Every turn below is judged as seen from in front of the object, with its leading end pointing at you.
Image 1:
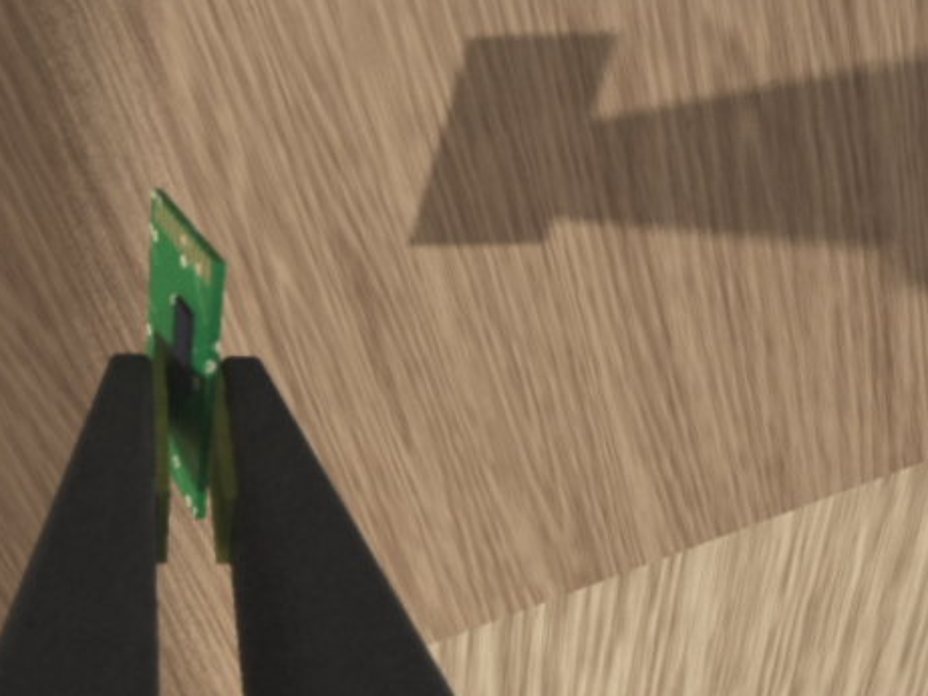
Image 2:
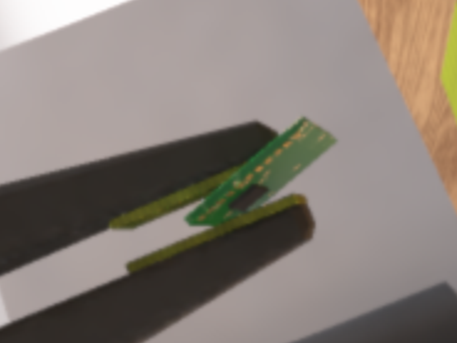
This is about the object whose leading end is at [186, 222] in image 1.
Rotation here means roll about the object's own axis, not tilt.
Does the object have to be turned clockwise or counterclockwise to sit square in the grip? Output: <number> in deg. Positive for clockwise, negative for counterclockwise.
17.5

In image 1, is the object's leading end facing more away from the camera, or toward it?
Toward
